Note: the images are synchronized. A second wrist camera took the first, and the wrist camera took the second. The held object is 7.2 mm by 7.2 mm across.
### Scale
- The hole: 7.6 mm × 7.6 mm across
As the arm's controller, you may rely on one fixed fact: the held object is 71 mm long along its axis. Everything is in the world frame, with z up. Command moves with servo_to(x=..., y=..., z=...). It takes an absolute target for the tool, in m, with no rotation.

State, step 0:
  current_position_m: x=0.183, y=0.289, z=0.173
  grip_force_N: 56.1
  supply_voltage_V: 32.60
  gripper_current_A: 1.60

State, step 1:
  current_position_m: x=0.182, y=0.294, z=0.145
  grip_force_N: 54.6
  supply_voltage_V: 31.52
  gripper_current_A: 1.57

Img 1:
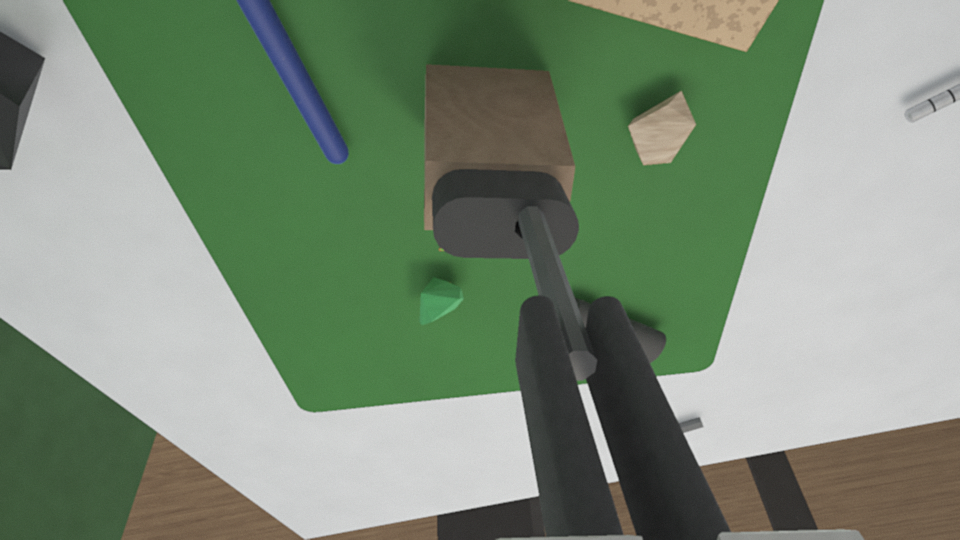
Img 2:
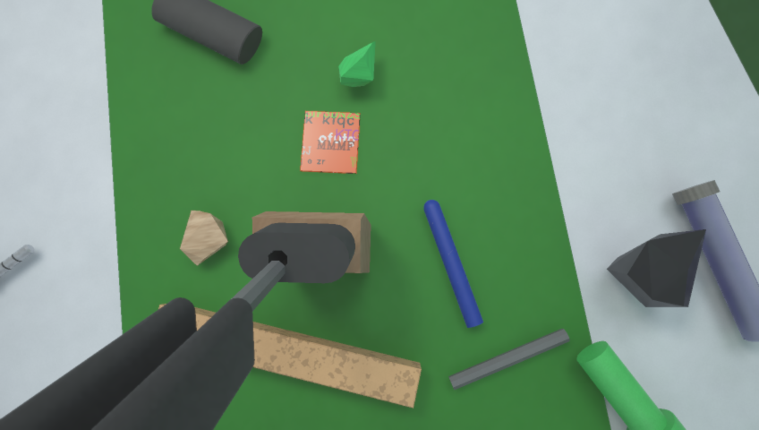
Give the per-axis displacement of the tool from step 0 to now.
x=-0.001, y=0.005, z=-0.028

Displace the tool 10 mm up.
servo_to(x=0.182, y=0.294, z=0.155)
